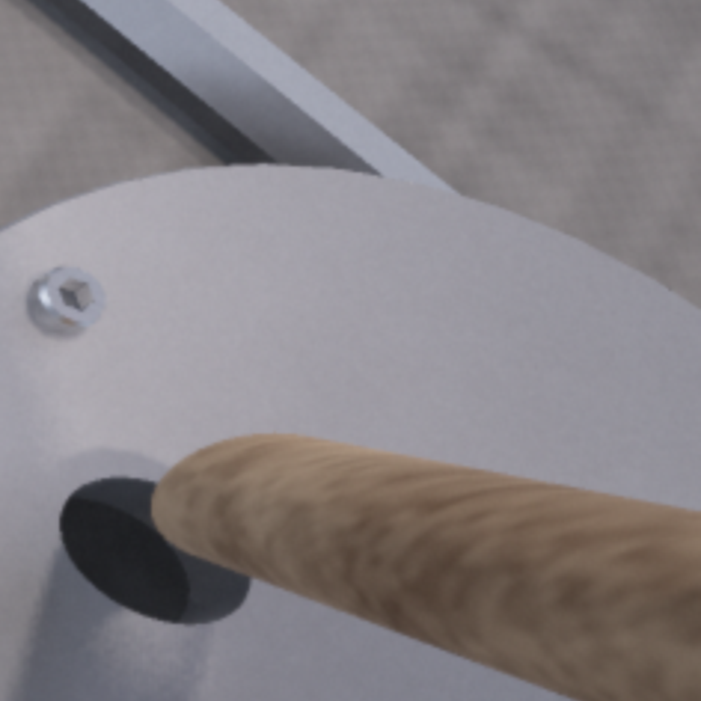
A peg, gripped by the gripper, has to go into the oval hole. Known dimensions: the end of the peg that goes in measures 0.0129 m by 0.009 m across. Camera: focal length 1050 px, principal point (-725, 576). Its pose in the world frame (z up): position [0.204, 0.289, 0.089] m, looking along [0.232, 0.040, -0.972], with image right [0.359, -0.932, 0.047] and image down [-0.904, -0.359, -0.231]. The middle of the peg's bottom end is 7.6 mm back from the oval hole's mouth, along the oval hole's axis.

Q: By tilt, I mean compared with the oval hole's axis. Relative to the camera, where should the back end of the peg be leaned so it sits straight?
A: Away from the camera
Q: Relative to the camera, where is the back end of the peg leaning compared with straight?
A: Toward the camera
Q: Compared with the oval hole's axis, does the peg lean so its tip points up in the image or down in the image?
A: Up
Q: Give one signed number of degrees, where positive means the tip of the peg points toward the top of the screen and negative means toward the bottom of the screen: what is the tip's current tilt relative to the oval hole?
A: 24
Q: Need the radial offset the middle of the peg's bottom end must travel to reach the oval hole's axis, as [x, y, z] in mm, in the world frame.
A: [-1.7, -0.4, 0.0]
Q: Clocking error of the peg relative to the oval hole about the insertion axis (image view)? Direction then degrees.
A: CCW 21 deg
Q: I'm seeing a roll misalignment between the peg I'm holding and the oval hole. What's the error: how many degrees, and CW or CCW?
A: 21° CCW
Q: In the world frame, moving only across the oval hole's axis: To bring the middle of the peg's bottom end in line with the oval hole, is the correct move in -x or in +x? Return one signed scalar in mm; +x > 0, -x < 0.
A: -1.7
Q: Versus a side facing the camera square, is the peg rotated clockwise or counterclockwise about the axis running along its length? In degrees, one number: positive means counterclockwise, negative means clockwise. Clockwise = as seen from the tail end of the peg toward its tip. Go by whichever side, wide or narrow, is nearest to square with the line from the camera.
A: +17
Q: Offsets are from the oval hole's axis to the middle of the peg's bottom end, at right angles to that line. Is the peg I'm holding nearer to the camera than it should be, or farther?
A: It's farther than it should be.
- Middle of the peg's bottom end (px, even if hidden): (249, 497)
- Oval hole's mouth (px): (155, 549)
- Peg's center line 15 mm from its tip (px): (450, 553)
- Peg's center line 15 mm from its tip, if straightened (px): (513, 412)
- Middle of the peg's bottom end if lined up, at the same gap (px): (252, 520)
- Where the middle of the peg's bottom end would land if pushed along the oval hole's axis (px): (153, 528)
